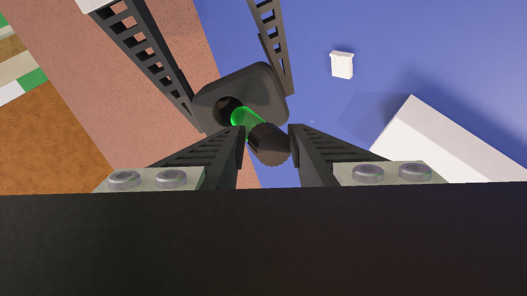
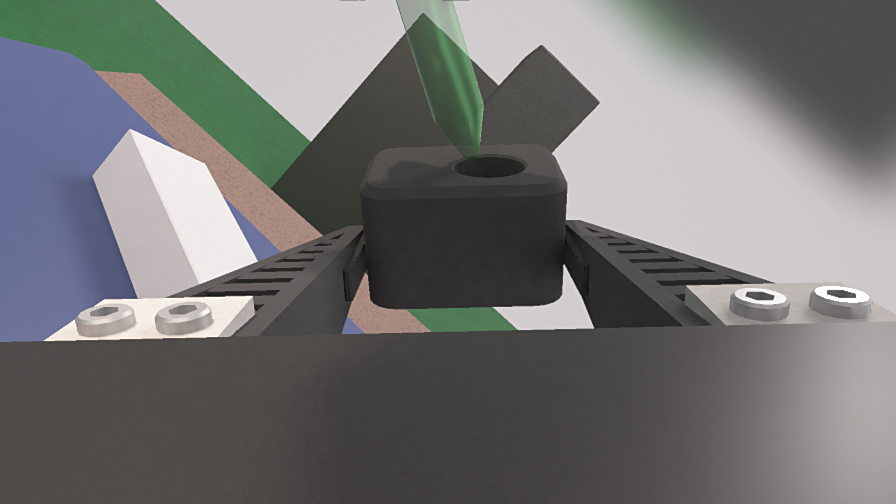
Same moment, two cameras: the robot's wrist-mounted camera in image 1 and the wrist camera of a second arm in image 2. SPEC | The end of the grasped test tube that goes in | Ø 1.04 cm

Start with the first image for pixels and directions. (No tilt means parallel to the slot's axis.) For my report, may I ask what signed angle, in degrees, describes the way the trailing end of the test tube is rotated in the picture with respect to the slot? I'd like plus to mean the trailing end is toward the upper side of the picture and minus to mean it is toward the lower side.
-3.4°
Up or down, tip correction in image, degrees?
Down 3.4°
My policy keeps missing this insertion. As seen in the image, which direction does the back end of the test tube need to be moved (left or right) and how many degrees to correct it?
Left, 19.0 degrees
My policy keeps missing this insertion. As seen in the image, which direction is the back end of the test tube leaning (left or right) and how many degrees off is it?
Right, 19.0 degrees
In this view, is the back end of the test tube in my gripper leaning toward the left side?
No
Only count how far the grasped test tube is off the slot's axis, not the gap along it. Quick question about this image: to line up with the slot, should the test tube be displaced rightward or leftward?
It should be displaced leftward.
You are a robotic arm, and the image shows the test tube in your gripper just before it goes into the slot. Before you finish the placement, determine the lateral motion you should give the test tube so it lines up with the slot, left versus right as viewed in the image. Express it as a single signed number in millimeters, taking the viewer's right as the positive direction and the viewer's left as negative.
-3.5 mm
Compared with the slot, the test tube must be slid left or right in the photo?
Left
